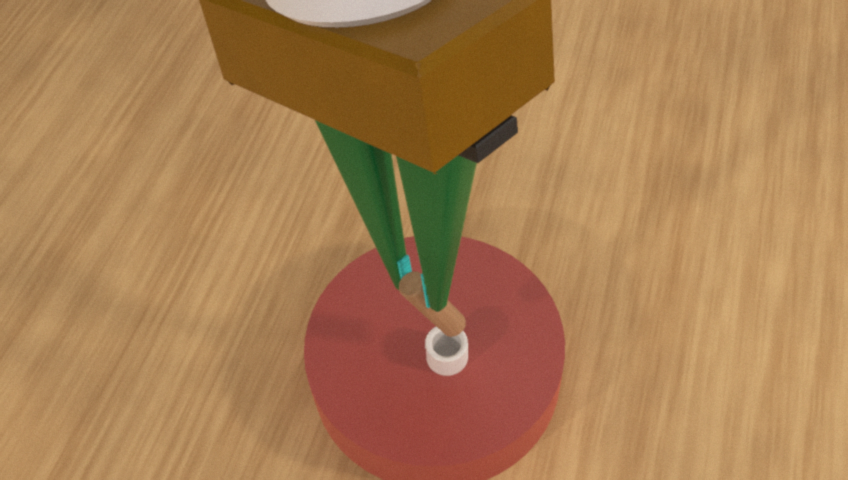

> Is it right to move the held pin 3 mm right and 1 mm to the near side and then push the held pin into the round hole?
No. That move goes the wrong way. Swing the held pin's upper end 21.9° right and 5.3° to the far side, pivoting on its bottom. Move the held pin 3 mm left and 1 mm to the near side. Then guide it straight in.

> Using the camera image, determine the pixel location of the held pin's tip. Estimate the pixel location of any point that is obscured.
(454, 325)

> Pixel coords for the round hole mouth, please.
(446, 342)

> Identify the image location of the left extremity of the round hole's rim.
(431, 342)

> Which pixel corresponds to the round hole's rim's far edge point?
(445, 329)

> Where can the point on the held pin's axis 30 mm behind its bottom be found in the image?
(422, 294)

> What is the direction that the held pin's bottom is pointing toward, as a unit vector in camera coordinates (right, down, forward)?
[0.42, 0.45, 0.79]

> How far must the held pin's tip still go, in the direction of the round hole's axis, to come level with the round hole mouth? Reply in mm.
11 mm

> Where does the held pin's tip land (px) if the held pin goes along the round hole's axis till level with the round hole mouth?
(454, 338)

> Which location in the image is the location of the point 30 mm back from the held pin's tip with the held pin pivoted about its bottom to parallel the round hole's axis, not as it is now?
(452, 283)

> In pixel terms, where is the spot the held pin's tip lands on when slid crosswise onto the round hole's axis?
(445, 328)

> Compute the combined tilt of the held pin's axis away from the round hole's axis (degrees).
22.5°
